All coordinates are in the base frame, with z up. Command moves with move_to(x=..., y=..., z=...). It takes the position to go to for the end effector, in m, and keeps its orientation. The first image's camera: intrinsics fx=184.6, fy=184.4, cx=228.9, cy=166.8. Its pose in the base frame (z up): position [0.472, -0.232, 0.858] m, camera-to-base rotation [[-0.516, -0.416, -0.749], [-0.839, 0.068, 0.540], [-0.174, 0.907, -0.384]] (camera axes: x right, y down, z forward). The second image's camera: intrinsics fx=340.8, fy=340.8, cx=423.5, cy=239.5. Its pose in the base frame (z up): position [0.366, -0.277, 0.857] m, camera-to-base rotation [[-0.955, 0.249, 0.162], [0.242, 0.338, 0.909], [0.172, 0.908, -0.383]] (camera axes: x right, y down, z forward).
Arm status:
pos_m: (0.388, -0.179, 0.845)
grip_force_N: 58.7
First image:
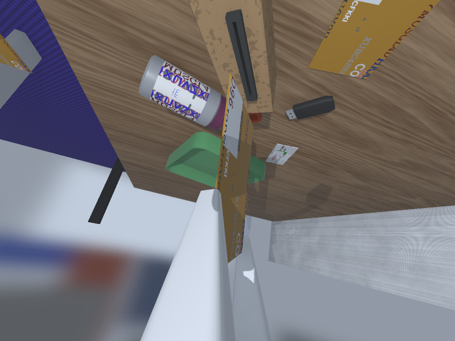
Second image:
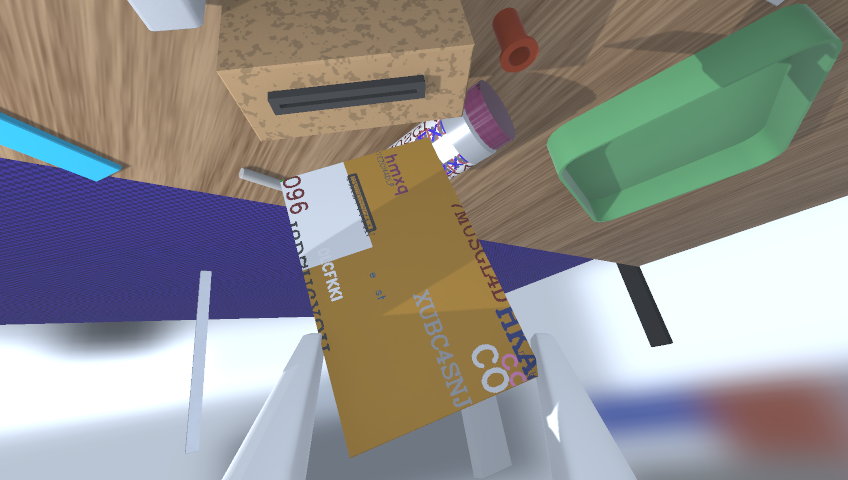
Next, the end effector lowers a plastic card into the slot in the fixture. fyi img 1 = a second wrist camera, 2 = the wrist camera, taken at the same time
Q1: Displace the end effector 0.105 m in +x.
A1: move_to(x=0.493, y=-0.179, z=0.845)
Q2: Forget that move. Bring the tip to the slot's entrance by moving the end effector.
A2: move_to(x=0.390, y=-0.175, z=0.812)
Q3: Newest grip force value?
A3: 58.7 N
